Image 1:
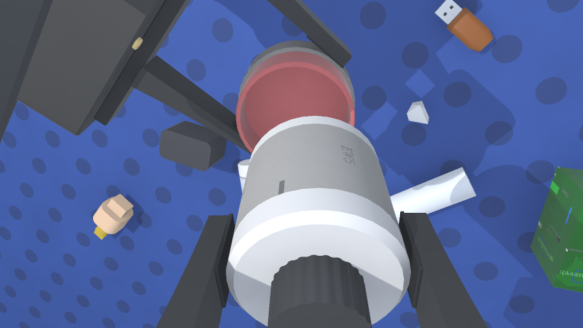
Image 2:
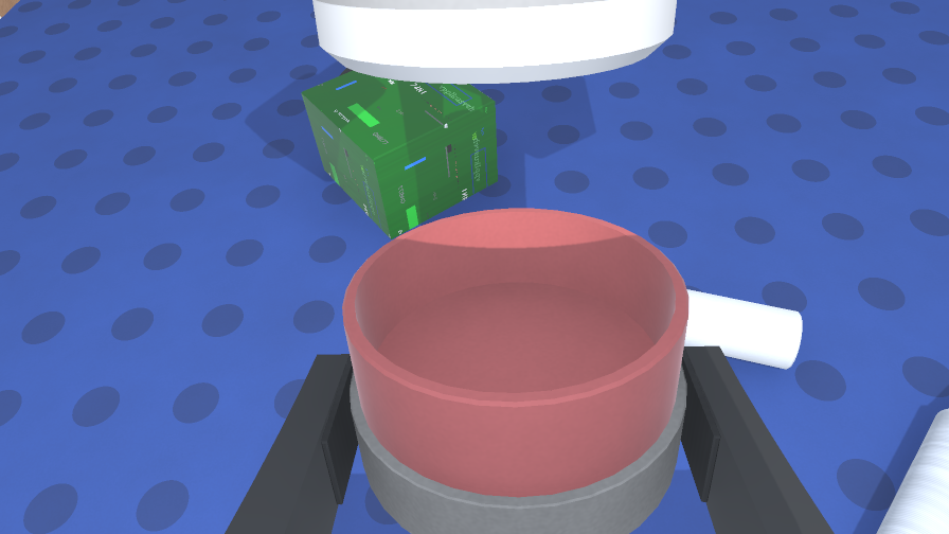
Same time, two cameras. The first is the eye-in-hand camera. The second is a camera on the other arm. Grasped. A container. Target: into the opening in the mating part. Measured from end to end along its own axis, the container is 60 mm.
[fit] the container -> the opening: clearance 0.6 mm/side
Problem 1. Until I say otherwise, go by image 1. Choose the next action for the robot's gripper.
Swing the container's rear end 2° to the near side, pivoting on its leading end. Shift the container 7.2 mm left and 4.2 mm to the near side. Then slide it straight in.
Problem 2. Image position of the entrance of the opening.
[295, 121]
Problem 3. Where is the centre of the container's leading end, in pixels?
[313, 171]
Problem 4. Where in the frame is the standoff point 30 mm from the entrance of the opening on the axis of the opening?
[292, 159]
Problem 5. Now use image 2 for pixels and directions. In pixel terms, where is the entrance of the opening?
[512, 283]
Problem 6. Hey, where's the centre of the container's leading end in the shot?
[494, 46]
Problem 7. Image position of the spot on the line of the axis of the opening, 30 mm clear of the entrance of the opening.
[505, 66]
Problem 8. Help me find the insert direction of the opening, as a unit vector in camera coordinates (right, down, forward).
[0.06, 0.85, 0.53]
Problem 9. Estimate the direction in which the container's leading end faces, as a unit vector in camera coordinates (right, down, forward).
[0.04, 0.87, 0.50]
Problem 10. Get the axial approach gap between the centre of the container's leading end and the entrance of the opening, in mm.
30.6 mm
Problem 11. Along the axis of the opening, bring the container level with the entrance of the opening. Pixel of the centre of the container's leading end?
[502, 253]
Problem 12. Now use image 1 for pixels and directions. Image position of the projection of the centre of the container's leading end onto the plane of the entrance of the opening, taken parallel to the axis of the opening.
[312, 131]
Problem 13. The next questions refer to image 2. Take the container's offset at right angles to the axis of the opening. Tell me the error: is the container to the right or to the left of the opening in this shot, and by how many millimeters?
To the left, 1.3 millimeters
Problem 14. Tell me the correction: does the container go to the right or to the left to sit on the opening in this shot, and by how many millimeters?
To the right, 1.3 millimeters
